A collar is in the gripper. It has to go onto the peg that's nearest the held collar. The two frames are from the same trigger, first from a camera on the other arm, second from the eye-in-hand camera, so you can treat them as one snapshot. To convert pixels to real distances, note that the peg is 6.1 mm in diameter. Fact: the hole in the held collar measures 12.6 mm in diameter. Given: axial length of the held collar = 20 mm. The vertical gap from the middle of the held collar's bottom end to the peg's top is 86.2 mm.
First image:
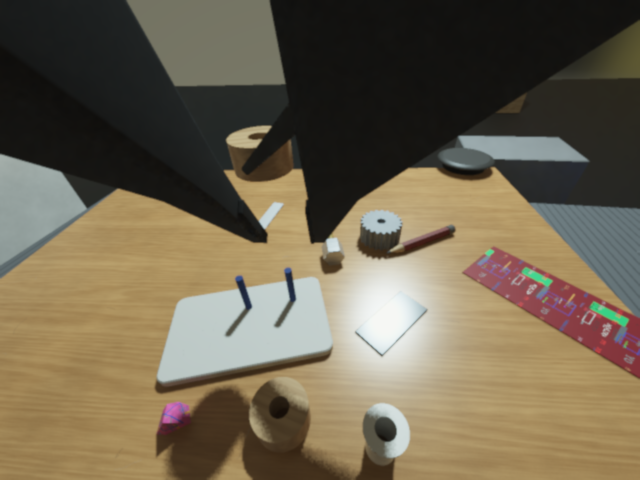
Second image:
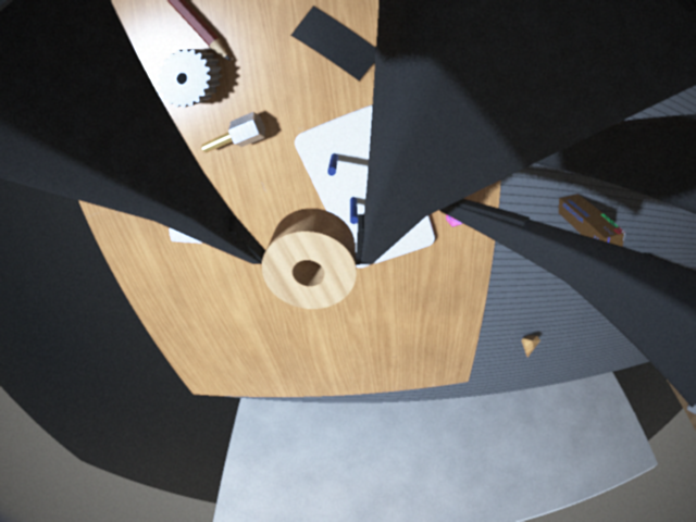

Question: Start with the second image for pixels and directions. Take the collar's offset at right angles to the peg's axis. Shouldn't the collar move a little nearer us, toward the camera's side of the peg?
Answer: Yes
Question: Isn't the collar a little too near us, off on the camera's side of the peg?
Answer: No
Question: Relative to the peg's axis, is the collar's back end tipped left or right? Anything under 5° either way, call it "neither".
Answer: neither
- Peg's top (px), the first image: (287,270)
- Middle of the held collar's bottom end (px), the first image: (264,168)
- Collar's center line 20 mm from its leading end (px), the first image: (258,136)
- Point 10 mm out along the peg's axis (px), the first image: (286,261)
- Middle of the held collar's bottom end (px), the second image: (313,245)
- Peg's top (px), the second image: (331,171)
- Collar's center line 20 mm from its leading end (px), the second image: (308,273)
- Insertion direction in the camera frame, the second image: [0.01, -0.56, 0.83]
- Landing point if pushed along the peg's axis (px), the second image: (327,178)
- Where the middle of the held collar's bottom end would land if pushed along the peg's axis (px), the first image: (283,266)
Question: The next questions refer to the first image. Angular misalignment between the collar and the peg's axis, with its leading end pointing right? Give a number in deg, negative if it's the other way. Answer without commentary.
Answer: 0.0
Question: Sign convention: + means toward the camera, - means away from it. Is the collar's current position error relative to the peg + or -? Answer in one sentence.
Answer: The error is -.
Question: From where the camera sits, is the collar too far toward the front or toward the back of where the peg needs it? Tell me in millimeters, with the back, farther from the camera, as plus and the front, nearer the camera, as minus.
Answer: +5.0 mm
